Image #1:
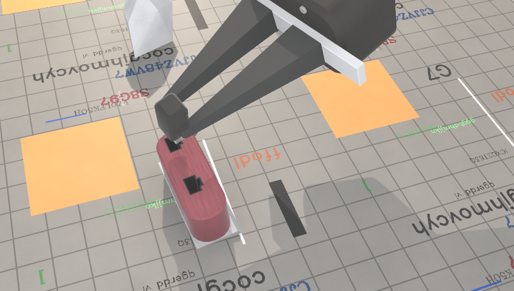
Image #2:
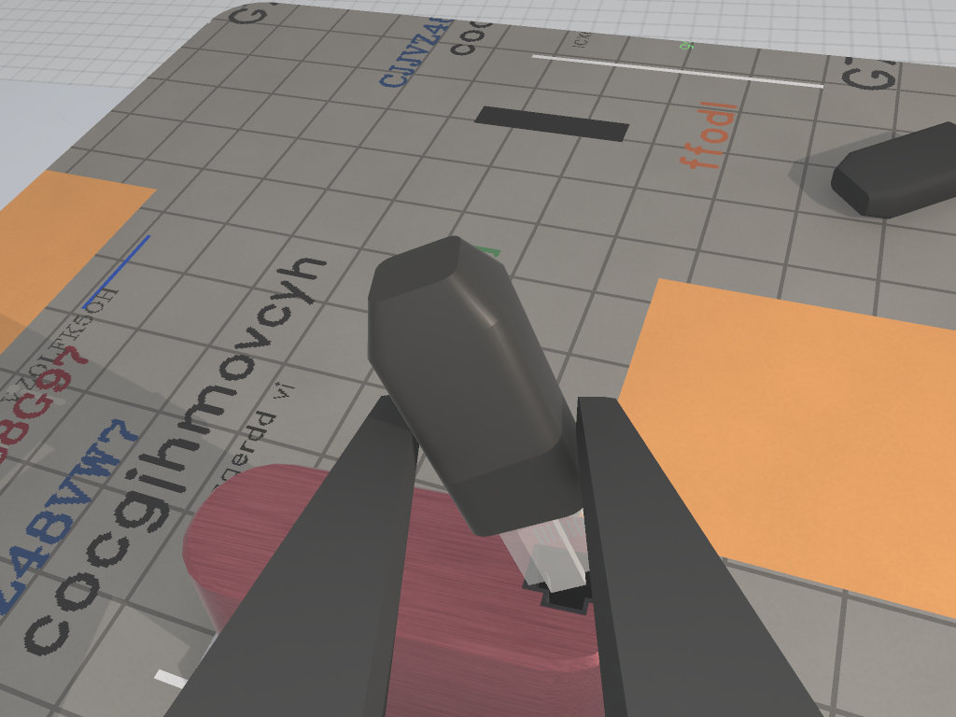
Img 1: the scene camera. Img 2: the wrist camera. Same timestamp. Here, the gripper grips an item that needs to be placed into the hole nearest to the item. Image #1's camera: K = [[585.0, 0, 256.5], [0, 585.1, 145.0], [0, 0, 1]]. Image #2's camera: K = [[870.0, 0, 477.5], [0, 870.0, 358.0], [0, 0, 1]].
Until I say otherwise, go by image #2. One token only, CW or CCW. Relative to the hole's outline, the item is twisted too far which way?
CCW
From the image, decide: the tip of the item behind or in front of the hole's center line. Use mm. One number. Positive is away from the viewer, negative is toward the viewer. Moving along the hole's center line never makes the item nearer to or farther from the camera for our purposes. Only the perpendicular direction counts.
-2.8
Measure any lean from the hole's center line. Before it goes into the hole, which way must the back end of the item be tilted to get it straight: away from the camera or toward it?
The back end must be tilted 4° toward the camera.
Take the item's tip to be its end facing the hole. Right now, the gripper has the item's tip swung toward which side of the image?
Right
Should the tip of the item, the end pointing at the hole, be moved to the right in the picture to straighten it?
No
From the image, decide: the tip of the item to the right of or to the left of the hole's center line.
left
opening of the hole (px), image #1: x=172, y=143
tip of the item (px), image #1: x=174, y=134
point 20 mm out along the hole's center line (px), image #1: x=167, y=124
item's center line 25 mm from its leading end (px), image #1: x=172, y=121
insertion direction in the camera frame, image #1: [0.06, 0.60, 0.79]
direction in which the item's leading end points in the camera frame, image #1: [-0.08, 0.32, 0.94]
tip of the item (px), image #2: x=567, y=558
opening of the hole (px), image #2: x=571, y=574
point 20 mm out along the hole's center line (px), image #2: x=573, y=487
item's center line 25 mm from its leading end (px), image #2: x=502, y=434
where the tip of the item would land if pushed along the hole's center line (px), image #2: x=566, y=590
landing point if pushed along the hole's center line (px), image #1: x=176, y=142
